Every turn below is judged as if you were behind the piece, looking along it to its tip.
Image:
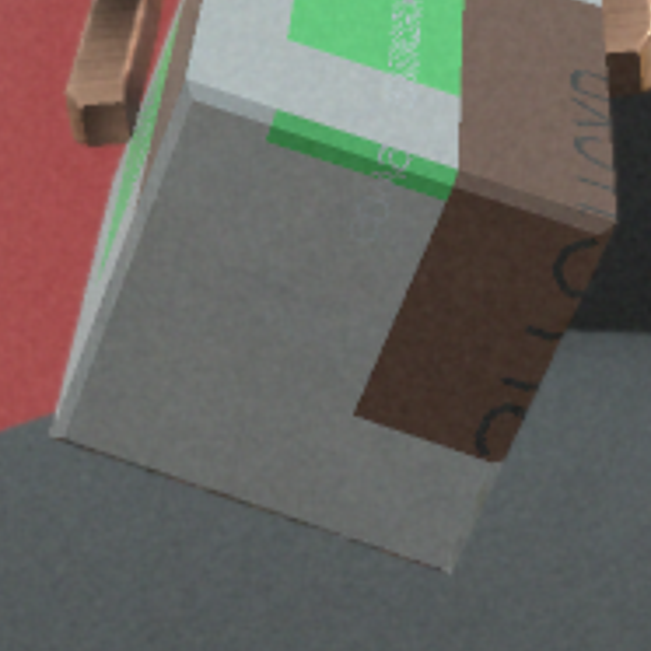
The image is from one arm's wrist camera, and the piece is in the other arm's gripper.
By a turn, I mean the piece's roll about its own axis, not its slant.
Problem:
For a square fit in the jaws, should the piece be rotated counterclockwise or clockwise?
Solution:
clockwise

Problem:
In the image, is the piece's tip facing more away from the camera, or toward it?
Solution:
toward

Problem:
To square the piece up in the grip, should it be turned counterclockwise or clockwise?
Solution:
clockwise
